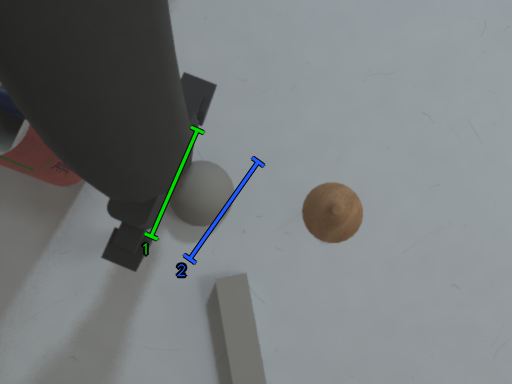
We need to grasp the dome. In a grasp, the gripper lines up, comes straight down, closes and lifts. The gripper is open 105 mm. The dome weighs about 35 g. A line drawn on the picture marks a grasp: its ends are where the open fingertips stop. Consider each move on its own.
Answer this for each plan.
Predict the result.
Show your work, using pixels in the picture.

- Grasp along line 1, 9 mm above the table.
Open fingertips: (151, 236) and (197, 129)
Way in: clear.
The fingers overlap it by 15 mm from their tips.
They meet a corner or a slope.
That's too steep for friction to hold.
Answer: It slips out of the fingers as they lift.

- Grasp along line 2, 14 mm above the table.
Open fingertips: (189, 258) and (258, 161)
Way in: clear.
The fingers overlap it by 7 mm from their tips.
They meet a corner or a slope.
That's too steep for friction to hold.
Answer: It slips out as the fingers close.
